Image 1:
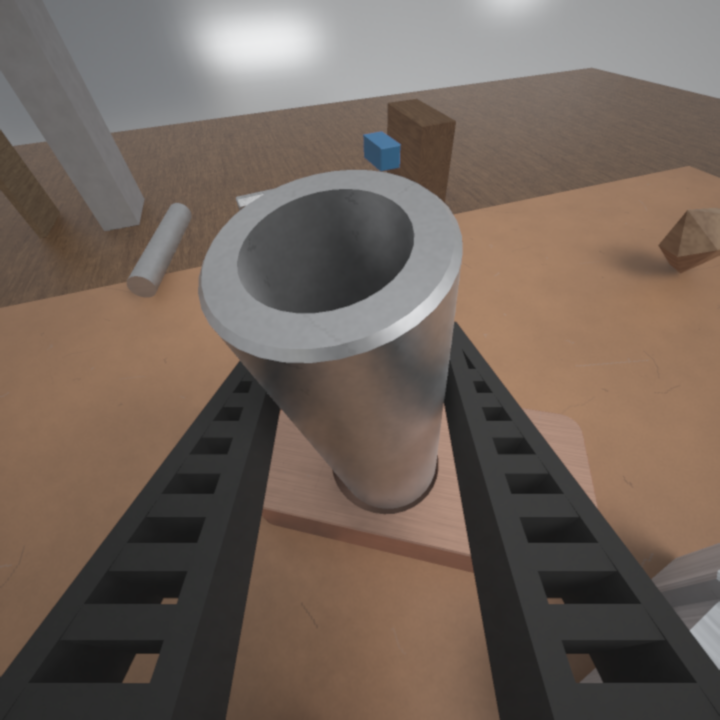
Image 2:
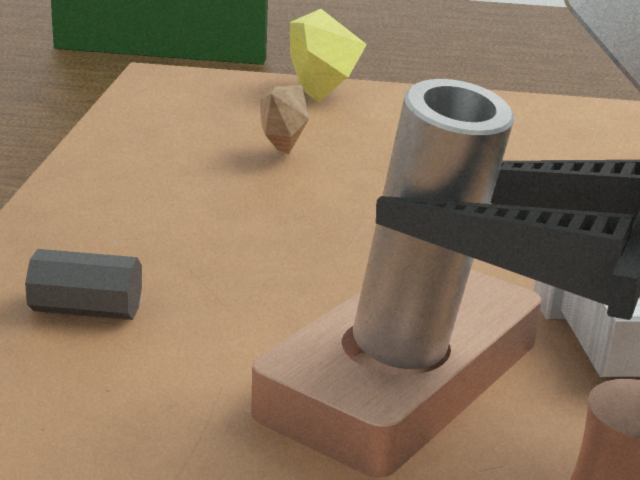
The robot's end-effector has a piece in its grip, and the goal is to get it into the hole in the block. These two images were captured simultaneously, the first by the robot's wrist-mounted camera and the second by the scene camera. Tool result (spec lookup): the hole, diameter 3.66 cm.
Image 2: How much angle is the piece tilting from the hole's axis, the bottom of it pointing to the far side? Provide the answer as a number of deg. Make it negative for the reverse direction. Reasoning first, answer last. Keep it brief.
If it were straight, the piece would be seen about 60° from end-on
It's seen about 51° from end-on
Its top leans 60 - 51 = 9° to the near side, so its bottom points to the far side
Answer: 9
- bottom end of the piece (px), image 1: [387, 457]
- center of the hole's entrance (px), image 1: [384, 458]
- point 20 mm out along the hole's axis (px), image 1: [385, 429]
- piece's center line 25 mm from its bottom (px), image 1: [379, 430]
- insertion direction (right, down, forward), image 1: [0.04, 0.65, 0.76]
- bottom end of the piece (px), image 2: [400, 336]
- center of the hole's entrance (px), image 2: [396, 344]
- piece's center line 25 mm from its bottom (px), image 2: [415, 277]
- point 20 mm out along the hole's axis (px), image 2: [401, 292]
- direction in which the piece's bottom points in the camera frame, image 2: [-0.15, 0.81, 0.57]
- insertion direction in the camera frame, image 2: [-0.05, 0.90, 0.43]
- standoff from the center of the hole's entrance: 3.2 mm
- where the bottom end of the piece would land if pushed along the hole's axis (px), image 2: [399, 344]
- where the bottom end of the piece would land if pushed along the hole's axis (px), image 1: [386, 461]
